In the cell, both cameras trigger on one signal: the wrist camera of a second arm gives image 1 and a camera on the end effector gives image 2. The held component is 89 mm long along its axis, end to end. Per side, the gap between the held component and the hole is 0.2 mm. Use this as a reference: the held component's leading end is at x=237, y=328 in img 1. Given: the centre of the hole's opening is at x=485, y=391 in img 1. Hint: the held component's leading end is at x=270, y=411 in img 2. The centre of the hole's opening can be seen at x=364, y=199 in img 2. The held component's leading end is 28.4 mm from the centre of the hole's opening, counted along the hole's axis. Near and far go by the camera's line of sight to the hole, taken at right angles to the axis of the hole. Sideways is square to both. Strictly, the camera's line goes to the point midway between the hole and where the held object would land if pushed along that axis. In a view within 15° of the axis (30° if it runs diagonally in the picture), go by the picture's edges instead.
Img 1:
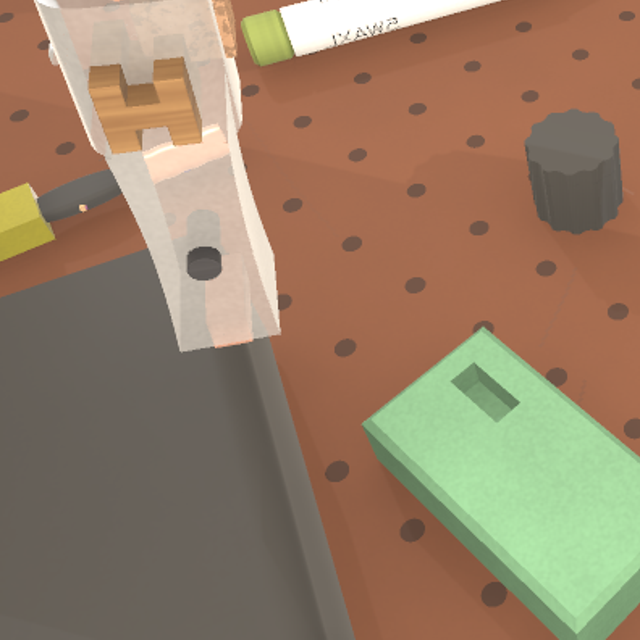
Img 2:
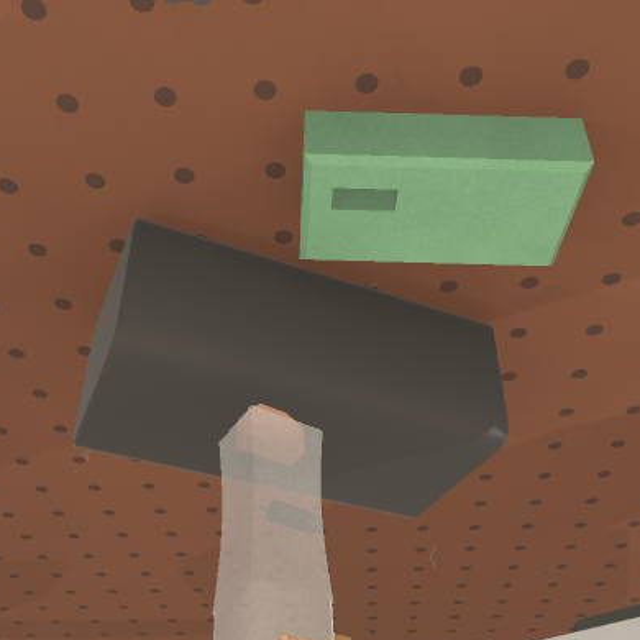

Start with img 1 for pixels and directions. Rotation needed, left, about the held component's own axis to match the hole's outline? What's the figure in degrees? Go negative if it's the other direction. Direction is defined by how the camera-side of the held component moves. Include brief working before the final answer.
Across its tip, its midline runs from x=228, y=330 to x=246, y=327
Matched to the hole, that would run from x=230, y=333 to x=245, y=324
So it's rolled about 30° left
=> -30
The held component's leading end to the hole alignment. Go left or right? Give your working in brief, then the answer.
Tip at x=237, y=328, hole at x=485, y=391
Gap along the axis ≈ 28.4 mm
Pushed straight in, it lands at x=297, y=436
Its miss has a component of 190.2 px left
Scale that way ≈ 6.79 px/mm
Offset = 190.2 / 6.79 = 28.0 mm
=> Right
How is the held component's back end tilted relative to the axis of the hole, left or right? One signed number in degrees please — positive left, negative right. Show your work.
Tip at x=237, y=328
50 mm back along its center line: x=138, y=15
If it were straight, that would be at x=72, y=31
The difference has a component of 66.7 px right
At about 11.1 px/mm, that's 66.7 / 11.1 = 6.0 mm
Its back end leans asin(6.0 / 50) = 7° that way, so its tip points left
=> -7
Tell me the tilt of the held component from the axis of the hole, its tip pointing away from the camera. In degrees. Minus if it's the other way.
0
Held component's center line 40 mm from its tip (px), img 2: x=272, y=622
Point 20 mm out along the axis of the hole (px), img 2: x=368, y=286
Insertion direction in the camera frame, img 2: [0.02, -0.82, 0.57]
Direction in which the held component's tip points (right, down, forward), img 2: [-0.02, -0.75, 0.66]
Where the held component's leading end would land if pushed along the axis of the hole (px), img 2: x=274, y=291
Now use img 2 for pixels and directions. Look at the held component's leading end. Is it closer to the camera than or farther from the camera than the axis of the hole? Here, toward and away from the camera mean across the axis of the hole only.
Farther
